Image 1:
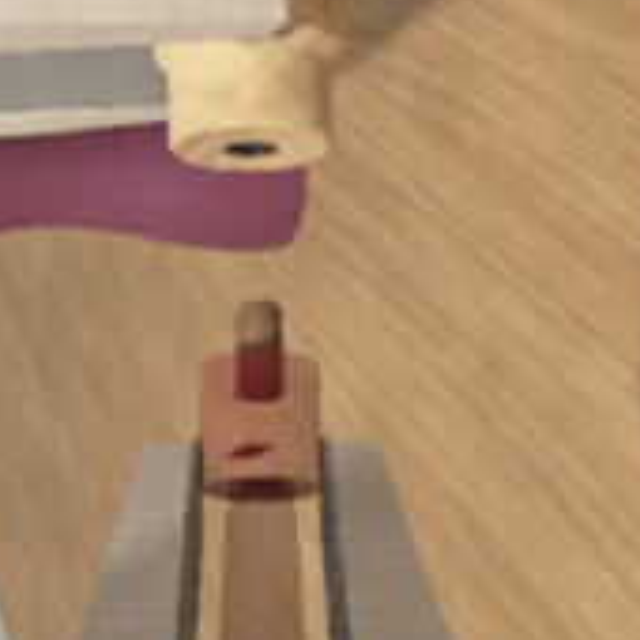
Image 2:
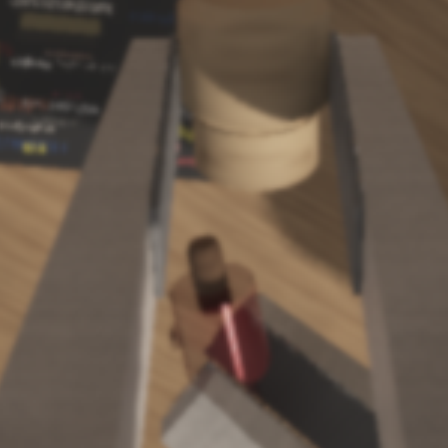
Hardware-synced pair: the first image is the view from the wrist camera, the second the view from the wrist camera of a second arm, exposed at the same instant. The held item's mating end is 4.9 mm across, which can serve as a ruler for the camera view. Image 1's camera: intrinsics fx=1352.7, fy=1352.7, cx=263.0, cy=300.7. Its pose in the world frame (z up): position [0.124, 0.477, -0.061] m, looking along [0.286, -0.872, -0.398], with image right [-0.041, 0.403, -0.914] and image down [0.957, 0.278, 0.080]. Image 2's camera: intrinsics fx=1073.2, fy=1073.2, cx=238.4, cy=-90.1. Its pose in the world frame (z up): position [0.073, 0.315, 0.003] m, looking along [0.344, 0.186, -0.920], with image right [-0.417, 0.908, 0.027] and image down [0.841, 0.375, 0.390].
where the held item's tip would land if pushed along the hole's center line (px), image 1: [257, 171]
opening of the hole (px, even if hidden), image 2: [255, 160]
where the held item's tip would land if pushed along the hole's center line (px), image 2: [199, 148]
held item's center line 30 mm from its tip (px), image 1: [262, 600]
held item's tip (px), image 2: [202, 242]
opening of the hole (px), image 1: [251, 149]
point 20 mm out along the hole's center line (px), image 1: [253, 349]
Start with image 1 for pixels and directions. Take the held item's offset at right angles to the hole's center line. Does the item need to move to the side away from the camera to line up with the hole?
No
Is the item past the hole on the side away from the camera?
Yes
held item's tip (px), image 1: [259, 306]
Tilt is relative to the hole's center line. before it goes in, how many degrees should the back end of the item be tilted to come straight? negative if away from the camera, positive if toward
-11°
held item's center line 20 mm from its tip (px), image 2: [229, 369]
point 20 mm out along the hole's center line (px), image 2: [258, 292]
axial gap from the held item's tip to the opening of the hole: 14 mm
